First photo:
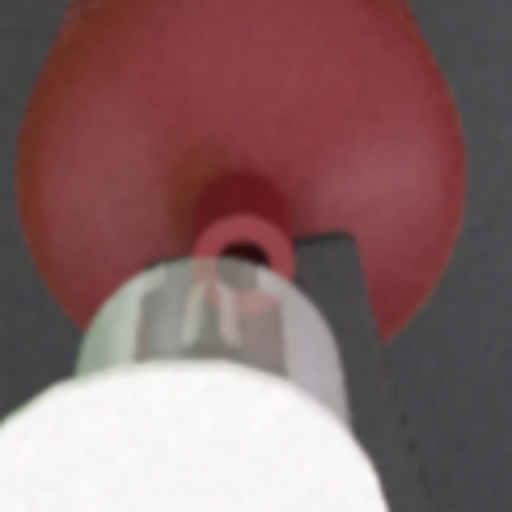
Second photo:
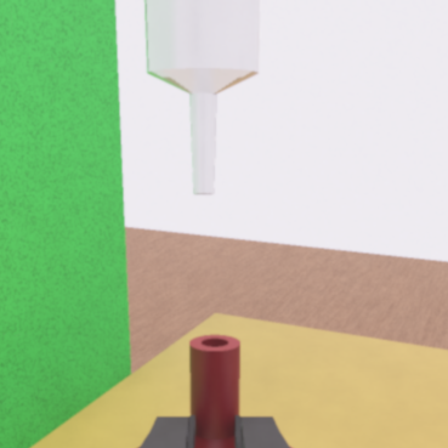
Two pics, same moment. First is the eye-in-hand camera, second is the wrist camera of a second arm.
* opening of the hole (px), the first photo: [243, 266]
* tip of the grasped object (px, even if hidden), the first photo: [210, 303]
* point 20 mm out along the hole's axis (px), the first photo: [244, 336]
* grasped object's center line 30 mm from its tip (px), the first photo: [207, 444]
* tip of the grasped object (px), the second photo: [203, 194]
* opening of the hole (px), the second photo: [214, 342]
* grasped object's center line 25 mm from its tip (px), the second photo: [202, 30]
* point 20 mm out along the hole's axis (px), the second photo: [214, 228]
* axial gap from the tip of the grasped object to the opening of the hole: 25 mm
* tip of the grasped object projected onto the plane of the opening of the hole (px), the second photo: [204, 334]
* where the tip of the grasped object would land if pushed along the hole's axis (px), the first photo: [212, 219]
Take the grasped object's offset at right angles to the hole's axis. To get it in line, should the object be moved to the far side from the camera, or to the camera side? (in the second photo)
To the camera side, 5 mm.
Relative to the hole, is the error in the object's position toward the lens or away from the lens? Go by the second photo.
Away from the lens
